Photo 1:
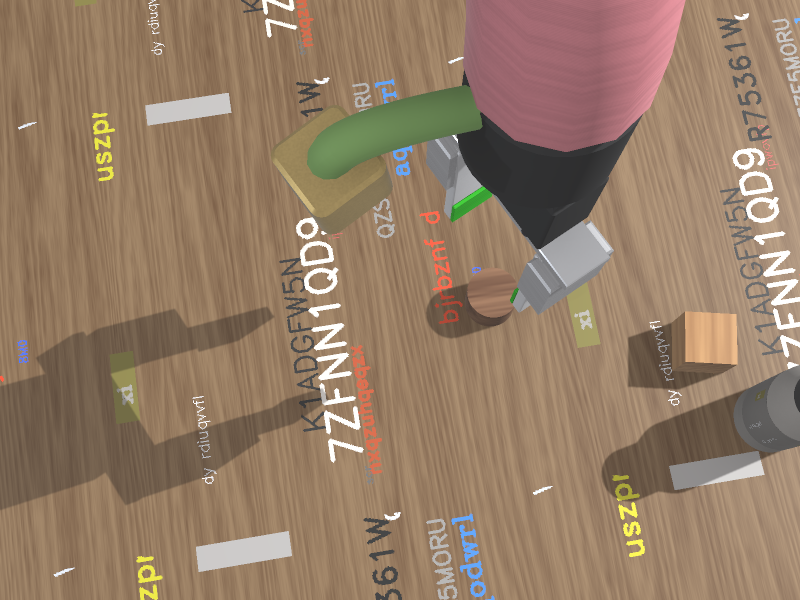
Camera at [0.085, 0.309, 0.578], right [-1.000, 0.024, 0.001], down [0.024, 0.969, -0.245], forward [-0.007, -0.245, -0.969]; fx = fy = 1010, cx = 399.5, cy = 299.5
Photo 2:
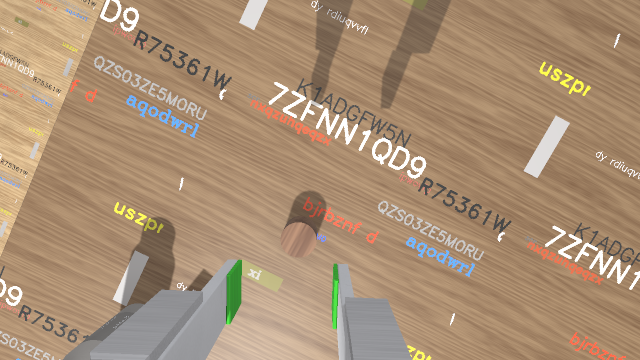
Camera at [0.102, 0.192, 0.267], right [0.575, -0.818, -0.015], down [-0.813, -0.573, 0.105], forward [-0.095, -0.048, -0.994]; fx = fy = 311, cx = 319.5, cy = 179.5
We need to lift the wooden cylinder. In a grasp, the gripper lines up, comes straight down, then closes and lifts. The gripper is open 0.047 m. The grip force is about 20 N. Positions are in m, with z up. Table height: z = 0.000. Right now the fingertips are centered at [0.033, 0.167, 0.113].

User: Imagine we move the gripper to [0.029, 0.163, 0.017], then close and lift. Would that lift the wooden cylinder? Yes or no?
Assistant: Yes
